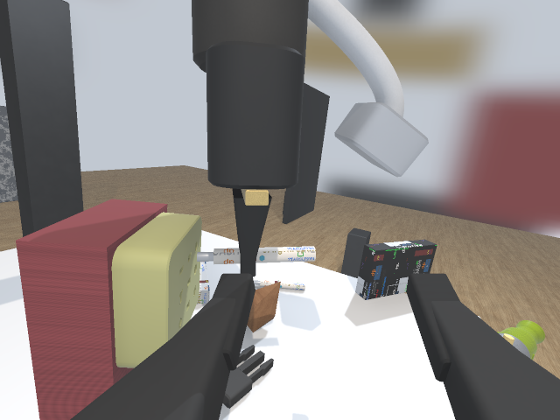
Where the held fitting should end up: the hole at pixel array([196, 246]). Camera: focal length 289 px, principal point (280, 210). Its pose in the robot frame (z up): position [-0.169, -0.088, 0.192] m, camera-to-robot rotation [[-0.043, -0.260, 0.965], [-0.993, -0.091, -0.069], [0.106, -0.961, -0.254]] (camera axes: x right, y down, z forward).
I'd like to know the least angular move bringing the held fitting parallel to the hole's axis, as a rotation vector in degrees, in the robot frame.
[3, 0, -8]
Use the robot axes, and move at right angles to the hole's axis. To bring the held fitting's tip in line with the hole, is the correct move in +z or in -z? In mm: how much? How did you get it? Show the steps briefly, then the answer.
Move down in the image ≈ -5.8 mm, along [-0.41, 0.00, -0.91]
Move away from the camera ≈ 4.6 mm, along [0.91, 0.00, -0.41]
z: -5.8 × -0.91 + 4.6 × -0.41 = 3.4 mm
Answer: 3.4 mm +z
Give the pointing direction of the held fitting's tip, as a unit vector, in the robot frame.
[-0.13, 0.99, -0.06]
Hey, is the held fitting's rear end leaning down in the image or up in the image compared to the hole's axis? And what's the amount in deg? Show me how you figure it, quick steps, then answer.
Tip at (197, 256)
50 mm back along its center line: (286, 254)
If it were straight, that would be at (287, 264)
The difference has a component of 9.5 px up in the image
At about 1.77 px/mm, that's 9.5 / 1.77 = 5.4 mm
Its rear end leans asin(5.4 / 50) = 6° that way, so its tip points down in the image
Answer: 6° up
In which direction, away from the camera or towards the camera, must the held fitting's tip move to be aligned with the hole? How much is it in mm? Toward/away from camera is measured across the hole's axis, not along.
Can't tell exactly from this view: probably between 4.0 mm towards and 8.0 mm away. A closer look or another angle would help.
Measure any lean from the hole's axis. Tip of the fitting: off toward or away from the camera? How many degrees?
Toward, 6°
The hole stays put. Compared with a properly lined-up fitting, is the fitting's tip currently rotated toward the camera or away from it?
The tip is rotated 6° toward the camera.
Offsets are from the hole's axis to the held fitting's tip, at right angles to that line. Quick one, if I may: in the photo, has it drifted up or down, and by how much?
Down, 5.8 mm
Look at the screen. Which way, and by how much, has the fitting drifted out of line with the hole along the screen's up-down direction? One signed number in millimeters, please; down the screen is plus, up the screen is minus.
+5.8 mm
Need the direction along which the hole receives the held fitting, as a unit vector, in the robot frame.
[0.00, 1.00, 0.00]
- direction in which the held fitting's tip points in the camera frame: [-0.98, 0.00, -0.18]
